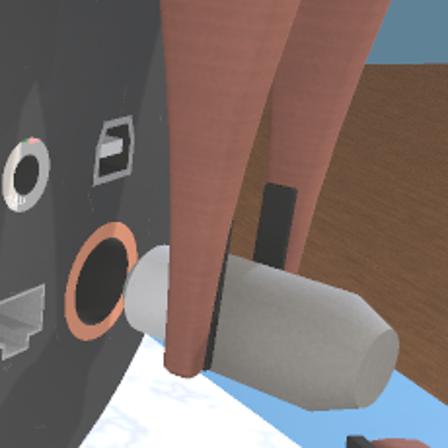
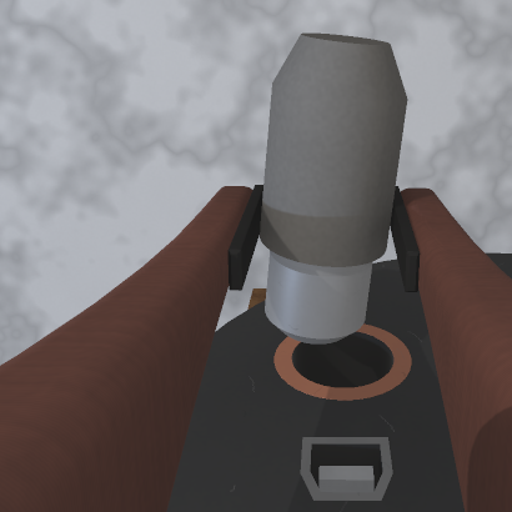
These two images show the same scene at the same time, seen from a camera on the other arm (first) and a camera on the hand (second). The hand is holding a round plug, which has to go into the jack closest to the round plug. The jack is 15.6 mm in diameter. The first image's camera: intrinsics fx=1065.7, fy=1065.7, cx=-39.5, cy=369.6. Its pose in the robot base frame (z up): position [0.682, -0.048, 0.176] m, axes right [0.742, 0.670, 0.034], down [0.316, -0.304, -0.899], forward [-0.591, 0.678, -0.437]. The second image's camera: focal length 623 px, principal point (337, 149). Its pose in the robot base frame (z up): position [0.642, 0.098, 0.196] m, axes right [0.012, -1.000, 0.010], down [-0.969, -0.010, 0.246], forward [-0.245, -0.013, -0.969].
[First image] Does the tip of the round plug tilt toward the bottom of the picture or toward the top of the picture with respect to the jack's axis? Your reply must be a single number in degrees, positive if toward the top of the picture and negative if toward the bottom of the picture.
2
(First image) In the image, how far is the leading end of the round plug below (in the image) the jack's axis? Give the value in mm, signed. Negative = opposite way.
-1.7
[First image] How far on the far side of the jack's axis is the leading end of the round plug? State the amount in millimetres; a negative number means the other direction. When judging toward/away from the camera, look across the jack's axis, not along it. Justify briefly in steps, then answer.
The first image: tip at (143, 284), jack at (102, 282)
The second image: tip at (313, 324), jack at (342, 356)
Let g be the gap along the axis, d the offset away from the first image's camera, and s the offset downward in the first image
s ≈ -1.7 mm
In the first image it looks 6.7 mm out along the axis: 0.86 g + 0.51 d = 6.7
In the second image it looks -4.5 mm across the axis (right is positive): -0.92 d + 0.38 s = -4.5
Solving: g = 5.3 mm, d = 4.2 mm
Answer: 4.2
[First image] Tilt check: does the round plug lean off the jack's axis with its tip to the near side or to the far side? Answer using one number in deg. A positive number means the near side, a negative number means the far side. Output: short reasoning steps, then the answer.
If it were straight, the round plug would be seen about 61° from end-on
It's seen about 56° from end-on
Its back end leans 61 - 56 = 5° to the near side, so its tip points to the far side
Answer: -5
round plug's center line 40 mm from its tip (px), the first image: (358, 362)
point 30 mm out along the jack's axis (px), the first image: (261, 333)
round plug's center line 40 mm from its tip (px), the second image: (343, 60)
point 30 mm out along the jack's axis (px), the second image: (345, 168)
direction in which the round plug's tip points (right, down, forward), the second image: [-0.11, 0.96, 0.25]
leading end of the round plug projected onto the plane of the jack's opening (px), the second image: (313, 356)
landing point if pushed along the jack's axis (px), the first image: (116, 276)
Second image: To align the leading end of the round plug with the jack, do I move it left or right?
right
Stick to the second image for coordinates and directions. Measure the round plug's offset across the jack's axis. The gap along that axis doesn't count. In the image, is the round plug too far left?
Yes
